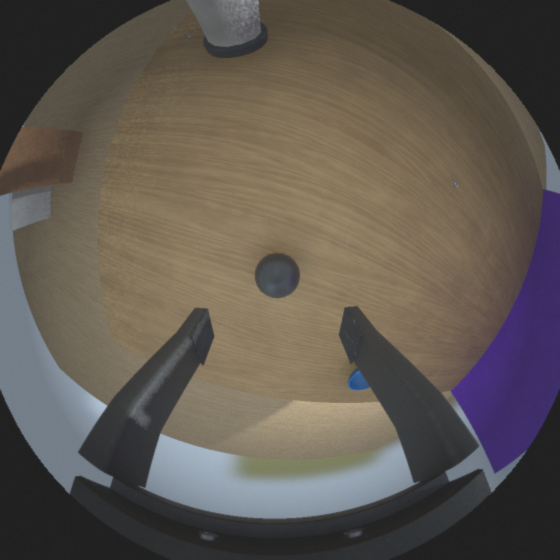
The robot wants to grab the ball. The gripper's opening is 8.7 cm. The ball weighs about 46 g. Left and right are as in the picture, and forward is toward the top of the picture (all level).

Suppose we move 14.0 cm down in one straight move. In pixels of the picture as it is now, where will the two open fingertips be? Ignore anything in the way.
(243, 258) and (308, 258)

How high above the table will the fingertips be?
-1.0 cm

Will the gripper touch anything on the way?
Yes.
